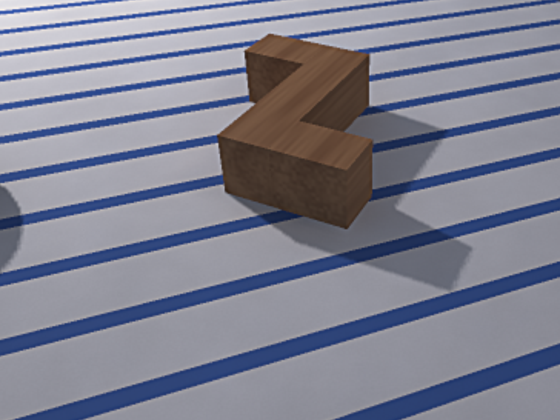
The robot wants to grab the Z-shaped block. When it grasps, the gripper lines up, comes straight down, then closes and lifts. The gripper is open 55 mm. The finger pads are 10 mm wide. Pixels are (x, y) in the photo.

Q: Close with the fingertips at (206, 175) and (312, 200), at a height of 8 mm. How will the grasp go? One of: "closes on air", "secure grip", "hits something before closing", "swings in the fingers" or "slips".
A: hits something before closing
